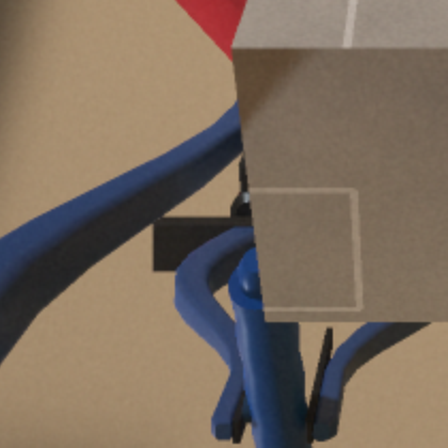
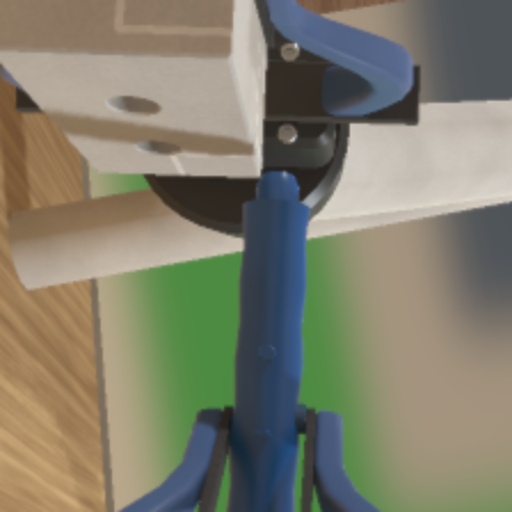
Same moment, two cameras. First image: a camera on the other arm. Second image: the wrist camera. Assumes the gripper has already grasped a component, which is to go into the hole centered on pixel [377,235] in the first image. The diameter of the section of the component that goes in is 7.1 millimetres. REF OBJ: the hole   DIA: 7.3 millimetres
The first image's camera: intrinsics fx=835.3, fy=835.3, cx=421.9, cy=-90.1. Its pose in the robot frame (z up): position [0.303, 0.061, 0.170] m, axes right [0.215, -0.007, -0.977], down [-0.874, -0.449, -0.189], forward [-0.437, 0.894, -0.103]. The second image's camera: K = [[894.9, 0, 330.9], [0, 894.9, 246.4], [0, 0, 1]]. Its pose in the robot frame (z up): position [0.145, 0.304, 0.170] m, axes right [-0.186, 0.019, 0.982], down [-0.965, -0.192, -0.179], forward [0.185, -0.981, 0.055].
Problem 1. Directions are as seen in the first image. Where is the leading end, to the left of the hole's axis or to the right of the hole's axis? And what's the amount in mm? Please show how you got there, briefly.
Leading end at (257, 259), hole at (377, 235)
Gap along the axis ≈ 3.6 mm
Pushed straight in, it lands at (256, 243)
Its miss has a component of 122.0 px to the left
Scale that way ≈ 6.11 px/mm
Offset = 122.0 / 6.11 = 20.0 mm
So: left, 20.0 mm
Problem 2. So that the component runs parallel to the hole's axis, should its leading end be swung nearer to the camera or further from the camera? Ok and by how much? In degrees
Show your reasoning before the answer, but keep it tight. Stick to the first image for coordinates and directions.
Leading end at (257, 259)
50 mm back along its center line: (283, 442)
If it were straight, that would be at (280, 441)
The difference has a component of 1.2 px nearer to the camera
At about 5.17 px/mm, that's 1.2 / 5.17 = 0.2 mm
Its tail end leans asin(0.2 / 50) = 0° that way
So: 0 degrees
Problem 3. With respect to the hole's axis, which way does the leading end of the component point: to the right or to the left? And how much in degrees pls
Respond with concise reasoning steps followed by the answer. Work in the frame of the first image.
Leading end at (257, 259)
50 mm back along its center line: (283, 442)
If it were straight, that would be at (280, 441)
The difference has a component of 2.7 px to the right
At about 5.3 px/mm, that's 2.7 / 5.3 = 0.5 mm
Its tail end leans asin(0.5 / 50) = 1° that way, so its leading end points to the left
So: left, 1 degree
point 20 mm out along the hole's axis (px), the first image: (380, 316)
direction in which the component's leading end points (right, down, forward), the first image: [-0.01, -0.89, -0.45]
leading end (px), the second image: (278, 176)
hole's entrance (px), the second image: (158, 148)
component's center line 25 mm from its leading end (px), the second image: (270, 325)
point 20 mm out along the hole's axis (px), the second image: (150, 267)
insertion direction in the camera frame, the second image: [0.03, -0.98, 0.19]
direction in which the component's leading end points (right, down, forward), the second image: [0.04, -0.98, 0.19]
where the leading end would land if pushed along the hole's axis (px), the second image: (279, 155)
